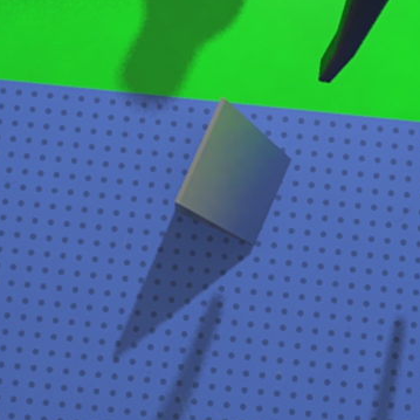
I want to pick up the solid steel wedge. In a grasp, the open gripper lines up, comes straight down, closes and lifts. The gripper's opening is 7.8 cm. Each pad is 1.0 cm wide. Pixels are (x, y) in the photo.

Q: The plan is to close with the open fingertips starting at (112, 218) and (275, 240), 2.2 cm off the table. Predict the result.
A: It slips out of the fingers as they lift.
